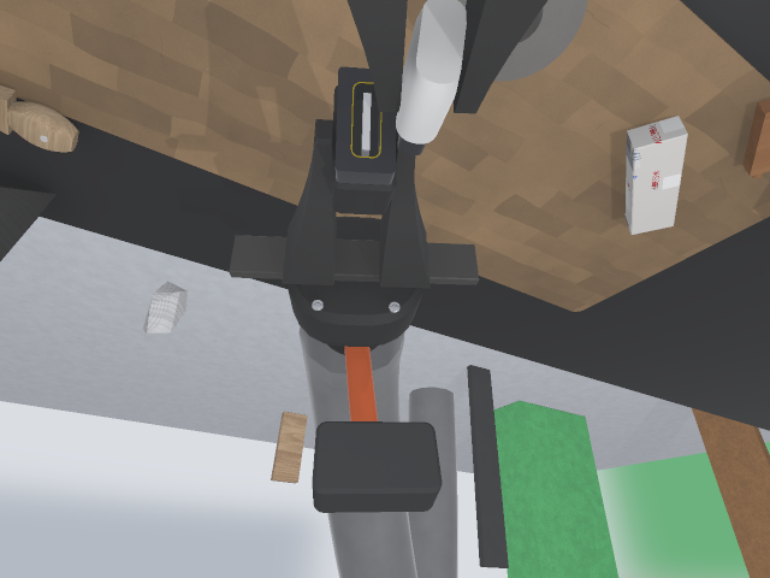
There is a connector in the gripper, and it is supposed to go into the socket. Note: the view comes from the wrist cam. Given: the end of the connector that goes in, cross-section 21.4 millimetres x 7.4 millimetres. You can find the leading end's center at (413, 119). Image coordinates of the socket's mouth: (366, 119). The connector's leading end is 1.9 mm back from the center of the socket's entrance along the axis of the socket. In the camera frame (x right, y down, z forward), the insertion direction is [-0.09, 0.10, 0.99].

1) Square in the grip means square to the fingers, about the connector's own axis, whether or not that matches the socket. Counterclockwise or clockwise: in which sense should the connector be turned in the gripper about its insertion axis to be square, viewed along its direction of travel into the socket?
Counterclockwise
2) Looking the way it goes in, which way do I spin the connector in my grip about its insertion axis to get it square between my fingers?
Counterclockwise
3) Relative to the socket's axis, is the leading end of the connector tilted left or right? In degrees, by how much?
Left, 1 deg
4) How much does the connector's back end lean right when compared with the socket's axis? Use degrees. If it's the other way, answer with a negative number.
+1
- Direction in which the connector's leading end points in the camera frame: [-0.12, 0.15, 0.98]
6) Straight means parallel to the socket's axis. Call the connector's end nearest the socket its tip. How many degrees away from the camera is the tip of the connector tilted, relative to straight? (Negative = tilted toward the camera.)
-3°
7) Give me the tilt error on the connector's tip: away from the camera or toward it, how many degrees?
Toward the camera, 3°
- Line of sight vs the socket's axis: 27 deg
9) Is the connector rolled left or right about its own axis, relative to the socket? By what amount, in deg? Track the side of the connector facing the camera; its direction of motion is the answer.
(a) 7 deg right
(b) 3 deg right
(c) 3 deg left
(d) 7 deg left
d
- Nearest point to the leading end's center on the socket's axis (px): (367, 116)
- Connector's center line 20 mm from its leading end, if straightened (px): (426, 79)
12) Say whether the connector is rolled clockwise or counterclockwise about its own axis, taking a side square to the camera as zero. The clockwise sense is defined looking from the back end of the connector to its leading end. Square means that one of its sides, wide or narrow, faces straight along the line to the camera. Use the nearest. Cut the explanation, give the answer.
Counterclockwise
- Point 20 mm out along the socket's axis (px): (370, 79)
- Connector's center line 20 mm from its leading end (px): (429, 75)
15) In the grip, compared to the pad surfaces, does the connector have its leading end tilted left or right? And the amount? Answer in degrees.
Left, 7 deg
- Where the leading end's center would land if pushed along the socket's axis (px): (412, 123)
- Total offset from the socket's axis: 13.4 mm
